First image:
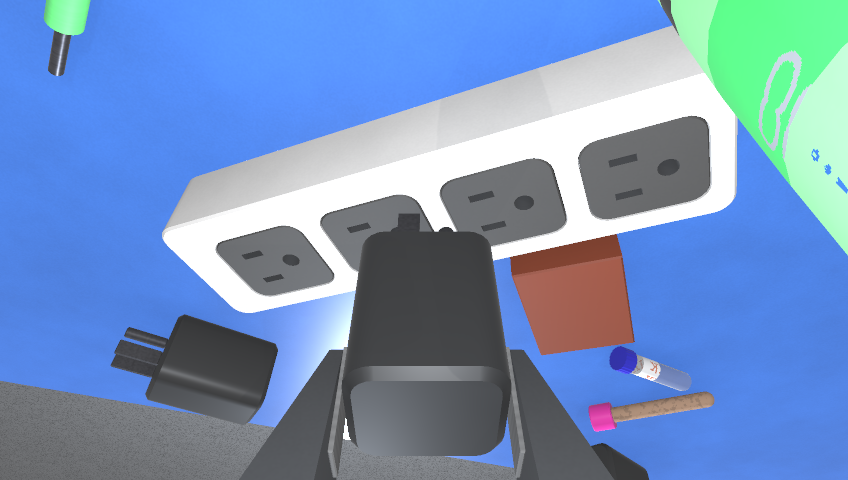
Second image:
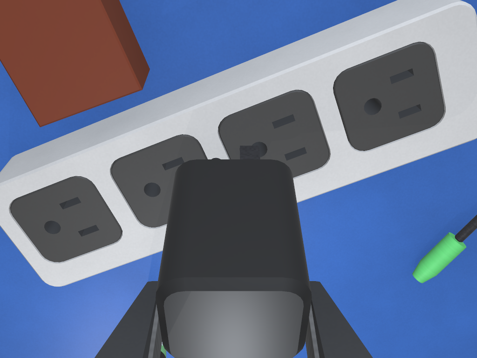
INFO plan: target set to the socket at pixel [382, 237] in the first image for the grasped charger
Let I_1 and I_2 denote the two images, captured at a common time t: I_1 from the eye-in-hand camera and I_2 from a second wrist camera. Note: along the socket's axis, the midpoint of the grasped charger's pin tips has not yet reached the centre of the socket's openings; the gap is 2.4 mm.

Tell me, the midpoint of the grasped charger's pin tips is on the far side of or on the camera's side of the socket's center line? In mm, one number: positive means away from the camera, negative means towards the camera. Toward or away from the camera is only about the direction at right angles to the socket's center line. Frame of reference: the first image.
-7.1
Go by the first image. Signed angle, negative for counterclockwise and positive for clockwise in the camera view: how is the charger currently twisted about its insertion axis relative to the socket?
21.4°
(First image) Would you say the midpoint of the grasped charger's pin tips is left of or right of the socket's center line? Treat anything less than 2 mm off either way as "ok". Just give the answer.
right
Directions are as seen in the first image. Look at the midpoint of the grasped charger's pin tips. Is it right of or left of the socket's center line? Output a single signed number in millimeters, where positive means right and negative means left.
13.4
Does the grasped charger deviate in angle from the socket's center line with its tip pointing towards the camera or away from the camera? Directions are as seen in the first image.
away
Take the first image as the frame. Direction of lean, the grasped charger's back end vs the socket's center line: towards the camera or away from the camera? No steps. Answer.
towards
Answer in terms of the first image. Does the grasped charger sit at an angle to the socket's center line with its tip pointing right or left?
left
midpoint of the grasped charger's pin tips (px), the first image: [426, 232]
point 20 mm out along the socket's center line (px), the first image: [375, 287]
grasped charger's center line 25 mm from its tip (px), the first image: [426, 288]
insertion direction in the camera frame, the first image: [0.05, -0.72, 0.69]
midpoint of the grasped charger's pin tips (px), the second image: [233, 162]
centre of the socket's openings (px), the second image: [275, 143]
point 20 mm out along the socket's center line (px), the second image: [283, 171]
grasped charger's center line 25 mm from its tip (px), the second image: [233, 212]
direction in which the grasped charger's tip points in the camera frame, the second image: [0.00, -0.61, 0.79]
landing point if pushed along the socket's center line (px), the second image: [233, 159]
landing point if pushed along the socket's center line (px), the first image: [426, 226]
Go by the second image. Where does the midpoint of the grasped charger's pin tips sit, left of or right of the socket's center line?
left
